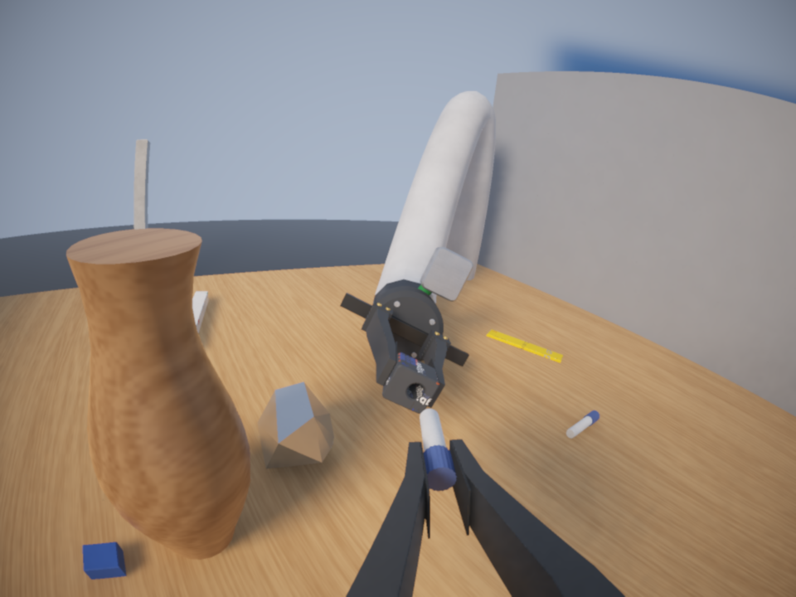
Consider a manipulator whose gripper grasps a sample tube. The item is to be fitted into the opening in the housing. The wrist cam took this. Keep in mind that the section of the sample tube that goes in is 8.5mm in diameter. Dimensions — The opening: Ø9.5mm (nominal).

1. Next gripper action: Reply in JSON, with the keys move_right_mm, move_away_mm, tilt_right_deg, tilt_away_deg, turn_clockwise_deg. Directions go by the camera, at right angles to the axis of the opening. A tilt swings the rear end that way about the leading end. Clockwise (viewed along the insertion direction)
{"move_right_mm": -4.4, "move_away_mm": 1.7, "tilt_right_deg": 0, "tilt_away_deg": 0, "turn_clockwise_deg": 0}
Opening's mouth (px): (416,392)
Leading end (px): (429,416)
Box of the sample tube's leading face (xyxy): [420, 408, 437, 423]
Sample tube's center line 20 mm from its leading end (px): (433,439)
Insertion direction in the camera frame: [0.00, -0.16, 0.99]
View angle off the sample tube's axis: 28°
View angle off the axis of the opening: 24°
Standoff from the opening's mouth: 32.3 mm
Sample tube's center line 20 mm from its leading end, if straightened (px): (433,439)
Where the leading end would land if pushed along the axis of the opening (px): (423,387)
